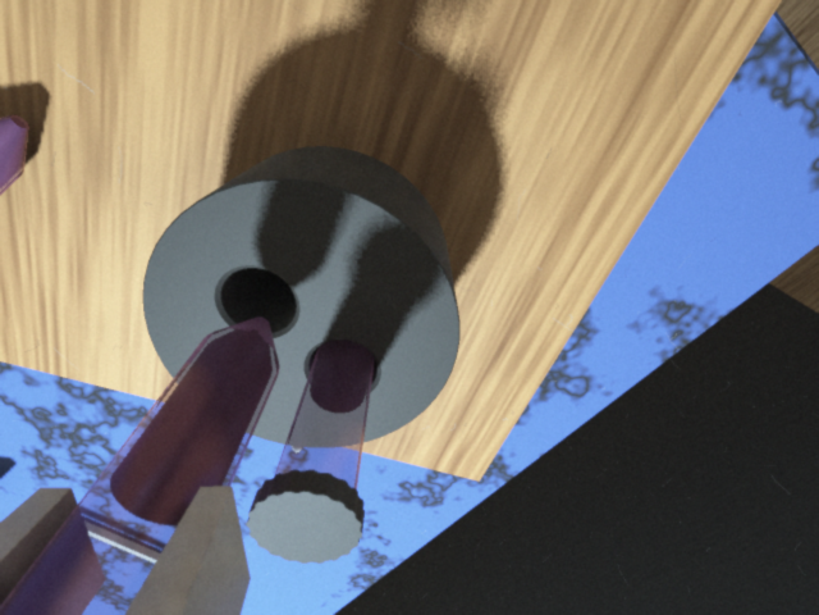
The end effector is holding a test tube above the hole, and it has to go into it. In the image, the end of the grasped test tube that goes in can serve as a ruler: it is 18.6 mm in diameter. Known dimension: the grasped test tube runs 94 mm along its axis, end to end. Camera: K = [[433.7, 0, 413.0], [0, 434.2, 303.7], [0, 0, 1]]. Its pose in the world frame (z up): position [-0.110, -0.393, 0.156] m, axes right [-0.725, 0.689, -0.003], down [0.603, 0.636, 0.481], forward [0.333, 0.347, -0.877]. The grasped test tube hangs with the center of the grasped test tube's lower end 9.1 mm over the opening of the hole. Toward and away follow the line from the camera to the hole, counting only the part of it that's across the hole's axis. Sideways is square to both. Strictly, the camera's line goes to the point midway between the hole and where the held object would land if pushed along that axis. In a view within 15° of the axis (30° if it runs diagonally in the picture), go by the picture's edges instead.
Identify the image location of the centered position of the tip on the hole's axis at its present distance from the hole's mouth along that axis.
(246, 320)
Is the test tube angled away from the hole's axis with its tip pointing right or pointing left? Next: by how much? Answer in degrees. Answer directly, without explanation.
0.4° left
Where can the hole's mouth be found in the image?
(257, 304)
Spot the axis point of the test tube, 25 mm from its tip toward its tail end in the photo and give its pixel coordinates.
(225, 385)
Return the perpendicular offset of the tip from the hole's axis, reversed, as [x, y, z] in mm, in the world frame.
[1.7, -3.3, 0.0]
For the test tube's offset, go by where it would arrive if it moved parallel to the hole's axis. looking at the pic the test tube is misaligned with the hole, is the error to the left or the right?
to the right
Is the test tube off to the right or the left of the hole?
It's off to the right.
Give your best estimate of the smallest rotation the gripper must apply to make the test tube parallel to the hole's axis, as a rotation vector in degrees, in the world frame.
[0, 0, 0]
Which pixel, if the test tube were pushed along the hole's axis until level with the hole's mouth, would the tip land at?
(270, 307)
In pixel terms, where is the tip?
(260, 324)
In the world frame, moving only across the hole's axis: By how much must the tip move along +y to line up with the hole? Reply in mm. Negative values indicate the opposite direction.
-3.3
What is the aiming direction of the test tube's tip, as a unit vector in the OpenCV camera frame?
[-0.01, -0.48, 0.88]
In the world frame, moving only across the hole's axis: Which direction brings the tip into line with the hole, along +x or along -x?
+x
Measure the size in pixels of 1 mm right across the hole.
3.7
